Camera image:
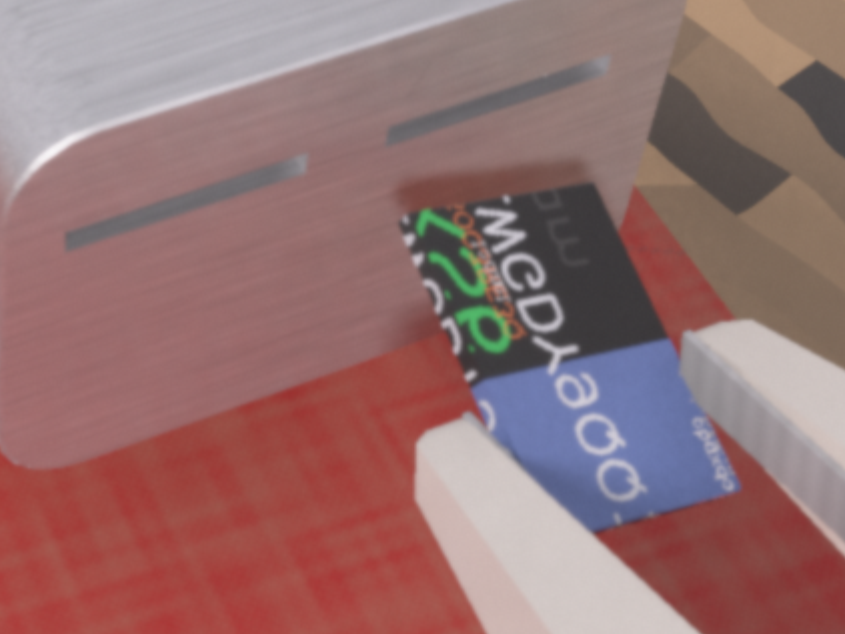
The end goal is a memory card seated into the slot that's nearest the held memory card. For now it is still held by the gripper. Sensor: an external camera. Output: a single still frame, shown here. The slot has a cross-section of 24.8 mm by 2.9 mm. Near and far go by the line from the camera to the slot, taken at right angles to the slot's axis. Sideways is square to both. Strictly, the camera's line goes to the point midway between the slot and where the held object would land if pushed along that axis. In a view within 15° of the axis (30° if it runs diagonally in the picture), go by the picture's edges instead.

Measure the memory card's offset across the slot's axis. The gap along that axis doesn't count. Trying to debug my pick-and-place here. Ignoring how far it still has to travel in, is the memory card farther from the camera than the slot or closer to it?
Farther
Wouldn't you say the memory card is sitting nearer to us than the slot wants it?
No
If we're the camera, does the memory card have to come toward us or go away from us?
toward us
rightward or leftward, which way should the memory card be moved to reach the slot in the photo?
rightward
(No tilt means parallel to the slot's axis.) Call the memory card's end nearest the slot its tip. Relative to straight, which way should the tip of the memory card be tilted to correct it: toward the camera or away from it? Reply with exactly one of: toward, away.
away
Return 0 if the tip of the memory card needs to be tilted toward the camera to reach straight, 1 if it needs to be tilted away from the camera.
1
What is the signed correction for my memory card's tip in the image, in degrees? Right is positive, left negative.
-13°
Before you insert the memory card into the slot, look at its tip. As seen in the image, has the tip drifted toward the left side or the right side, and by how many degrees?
The right side, 13 degrees
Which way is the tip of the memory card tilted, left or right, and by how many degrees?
Right, 13 degrees
